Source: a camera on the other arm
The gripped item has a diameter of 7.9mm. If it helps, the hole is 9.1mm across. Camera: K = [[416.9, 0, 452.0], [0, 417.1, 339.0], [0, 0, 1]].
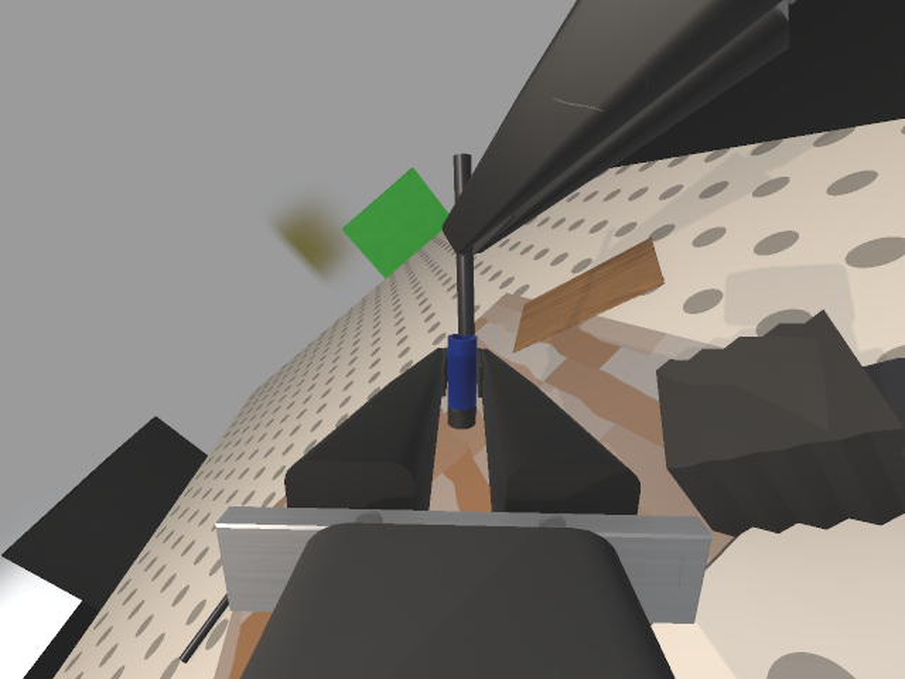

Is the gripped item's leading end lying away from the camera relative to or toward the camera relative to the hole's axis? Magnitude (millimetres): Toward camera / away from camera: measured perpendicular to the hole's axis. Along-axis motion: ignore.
Hard to tell from this view: somewhere between 0.0 mm and 13.0 mm away. I'd look again from closer, or from another side.
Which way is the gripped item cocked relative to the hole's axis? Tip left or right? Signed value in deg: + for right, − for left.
2
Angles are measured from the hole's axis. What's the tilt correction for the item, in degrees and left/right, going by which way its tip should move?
2° left
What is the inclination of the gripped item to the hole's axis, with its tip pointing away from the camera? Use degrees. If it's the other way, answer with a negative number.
-1
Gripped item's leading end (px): (466, 334)
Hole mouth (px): (462, 336)
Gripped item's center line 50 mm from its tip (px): (464, 225)
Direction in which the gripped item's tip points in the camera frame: [0.03, 0.98, 0.21]
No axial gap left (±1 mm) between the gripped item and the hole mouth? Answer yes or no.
Yes
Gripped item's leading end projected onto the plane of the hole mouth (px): (466, 334)
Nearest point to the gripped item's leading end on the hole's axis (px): (462, 336)
